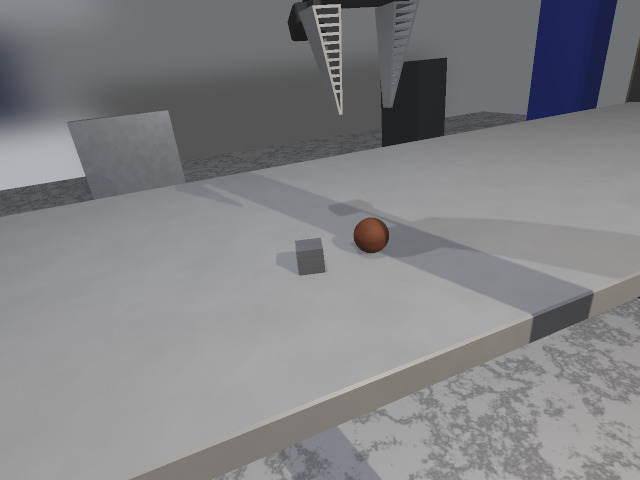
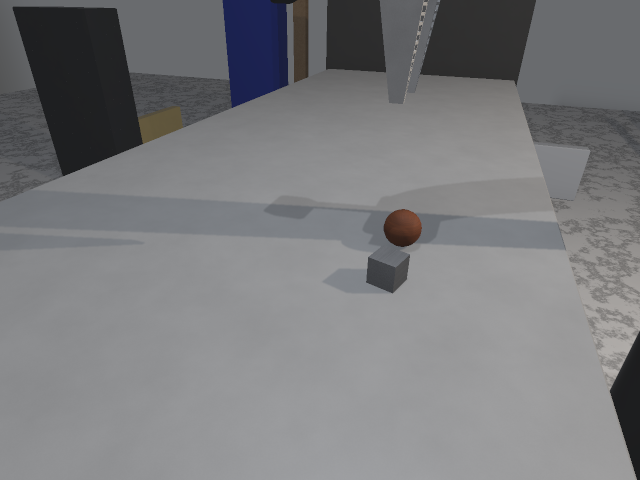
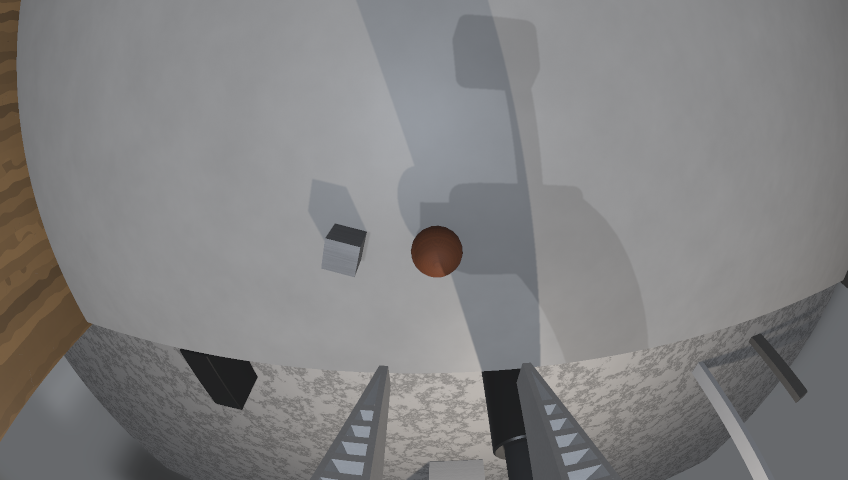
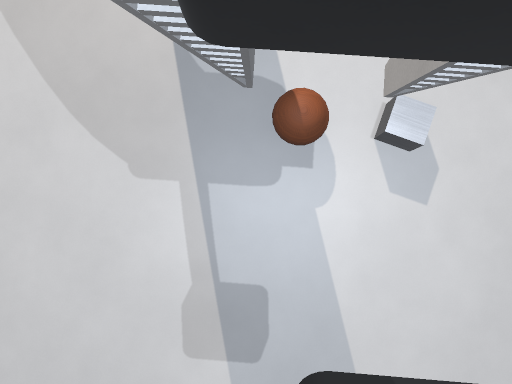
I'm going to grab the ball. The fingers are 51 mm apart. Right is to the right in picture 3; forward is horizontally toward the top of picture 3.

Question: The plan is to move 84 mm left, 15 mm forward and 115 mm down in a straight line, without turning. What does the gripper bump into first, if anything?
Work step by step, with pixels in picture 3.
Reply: Path of the gripper's tip: (455, 376) to (322, 221)
Height above the table: 148 mm to 33 mm
Nothing is in the way.
Answer: Nothing
